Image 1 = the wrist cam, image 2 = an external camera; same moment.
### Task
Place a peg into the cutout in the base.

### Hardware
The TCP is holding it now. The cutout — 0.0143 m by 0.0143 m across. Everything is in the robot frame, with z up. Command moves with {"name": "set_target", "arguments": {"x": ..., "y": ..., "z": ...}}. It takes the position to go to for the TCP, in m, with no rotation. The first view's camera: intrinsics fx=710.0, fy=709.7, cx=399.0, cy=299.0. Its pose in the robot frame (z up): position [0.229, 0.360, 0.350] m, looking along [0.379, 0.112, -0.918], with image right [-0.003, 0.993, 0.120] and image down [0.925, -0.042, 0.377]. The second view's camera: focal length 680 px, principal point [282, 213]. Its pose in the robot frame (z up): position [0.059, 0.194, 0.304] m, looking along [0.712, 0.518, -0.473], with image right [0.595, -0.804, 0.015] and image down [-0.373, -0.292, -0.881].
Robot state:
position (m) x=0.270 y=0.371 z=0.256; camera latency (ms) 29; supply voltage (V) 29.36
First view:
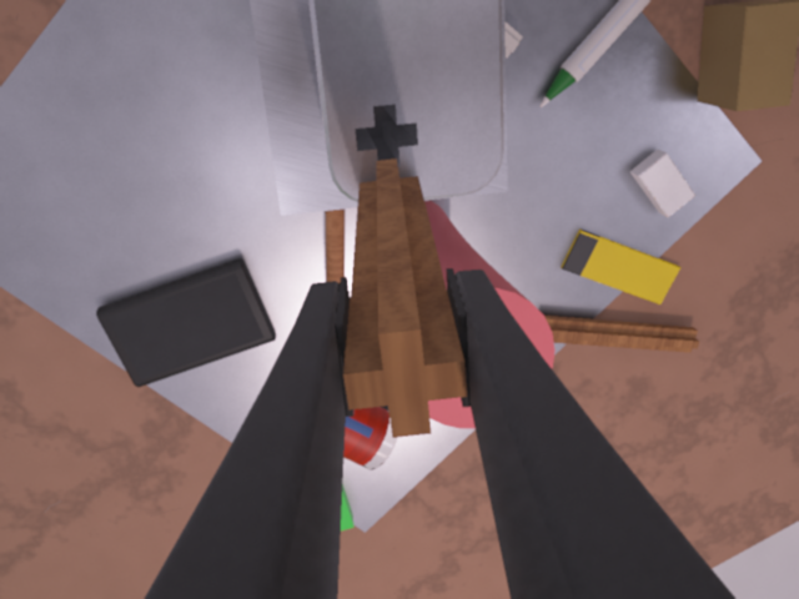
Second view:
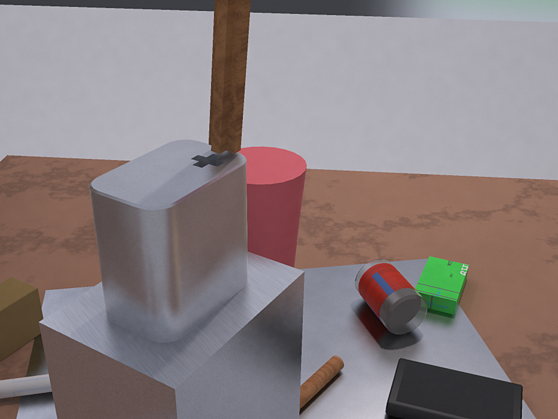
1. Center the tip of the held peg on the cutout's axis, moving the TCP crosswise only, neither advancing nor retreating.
{"name": "set_target", "arguments": {"x": 0.258, "y": 0.371, "z": 0.256}}
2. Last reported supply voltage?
29.36 V
